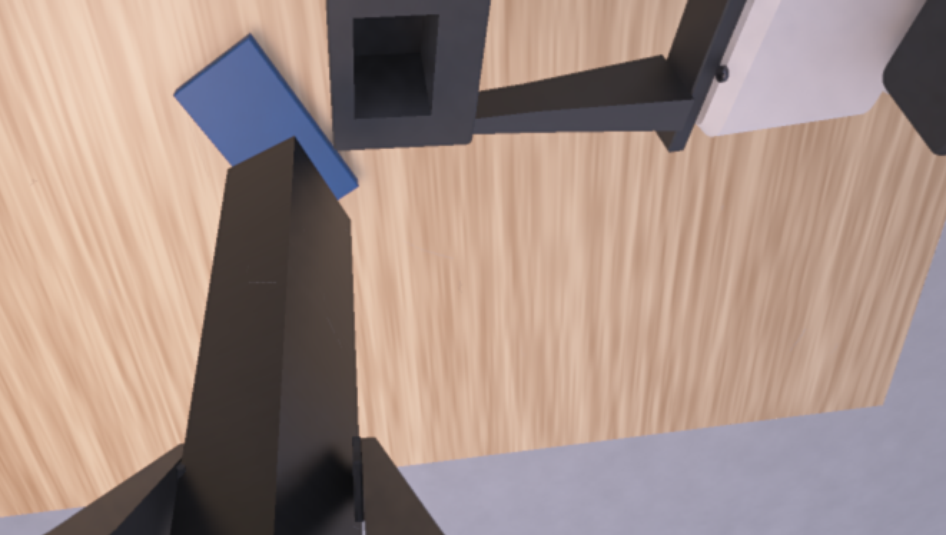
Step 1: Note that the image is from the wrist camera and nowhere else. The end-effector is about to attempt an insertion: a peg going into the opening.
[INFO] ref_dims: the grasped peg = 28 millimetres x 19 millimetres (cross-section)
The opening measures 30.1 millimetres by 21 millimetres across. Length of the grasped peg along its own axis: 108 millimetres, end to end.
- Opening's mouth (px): (394, 69)
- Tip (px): (291, 195)
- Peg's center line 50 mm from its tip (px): (283, 337)
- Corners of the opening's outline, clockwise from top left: (352, 18), (439, 14), (431, 115), (354, 119)
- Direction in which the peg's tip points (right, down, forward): [-0.03, -0.71, 0.70]
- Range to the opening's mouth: 21.3 cm
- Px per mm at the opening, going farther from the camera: 3.3
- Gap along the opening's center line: 29.5 mm
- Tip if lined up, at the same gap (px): (404, 146)
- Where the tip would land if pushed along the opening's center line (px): (290, 118)

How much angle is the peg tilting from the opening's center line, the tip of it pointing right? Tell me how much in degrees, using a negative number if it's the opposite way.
1

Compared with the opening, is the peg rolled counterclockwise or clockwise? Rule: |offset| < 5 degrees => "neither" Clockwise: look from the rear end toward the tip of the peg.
Counterclockwise

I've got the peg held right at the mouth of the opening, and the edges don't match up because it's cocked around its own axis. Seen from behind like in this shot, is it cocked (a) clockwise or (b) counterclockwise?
b

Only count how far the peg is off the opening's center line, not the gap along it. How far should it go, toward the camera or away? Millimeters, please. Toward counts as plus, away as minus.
+13.1 mm

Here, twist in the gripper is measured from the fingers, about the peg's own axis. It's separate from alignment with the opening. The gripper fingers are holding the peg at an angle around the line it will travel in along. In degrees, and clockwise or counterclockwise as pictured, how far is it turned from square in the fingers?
27 degrees, counterclockwise

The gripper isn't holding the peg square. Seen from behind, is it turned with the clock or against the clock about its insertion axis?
It's turned against the clock.

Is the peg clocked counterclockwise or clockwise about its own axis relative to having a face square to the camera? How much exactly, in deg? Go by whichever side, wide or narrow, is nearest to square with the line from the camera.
Counterclockwise, 34 degrees

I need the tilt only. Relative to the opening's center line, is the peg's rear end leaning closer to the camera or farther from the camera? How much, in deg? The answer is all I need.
Closer, 9 degrees

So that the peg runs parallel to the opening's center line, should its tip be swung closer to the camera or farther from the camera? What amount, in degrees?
Closer, 9 degrees
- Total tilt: 9 degrees
